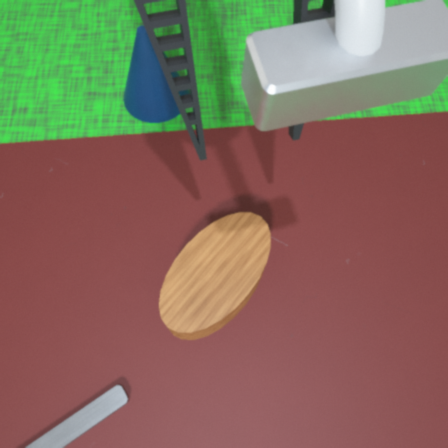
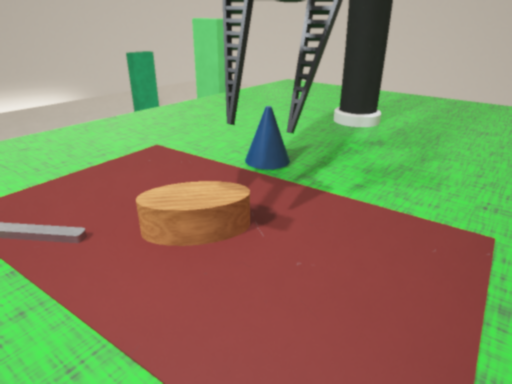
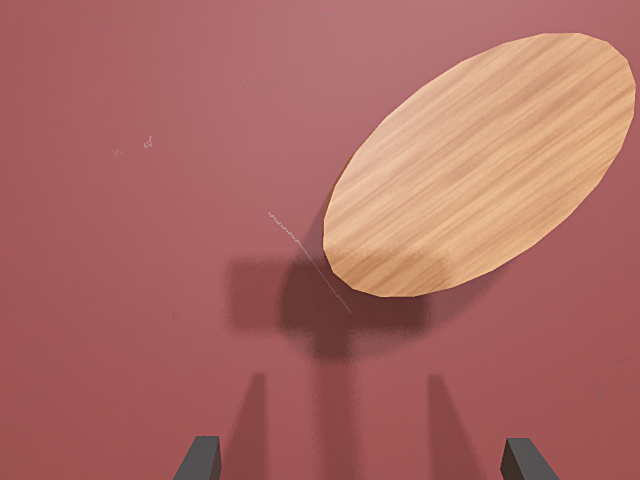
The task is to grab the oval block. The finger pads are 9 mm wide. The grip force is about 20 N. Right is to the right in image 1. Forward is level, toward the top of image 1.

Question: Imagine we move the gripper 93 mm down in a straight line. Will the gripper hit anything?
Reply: Yes
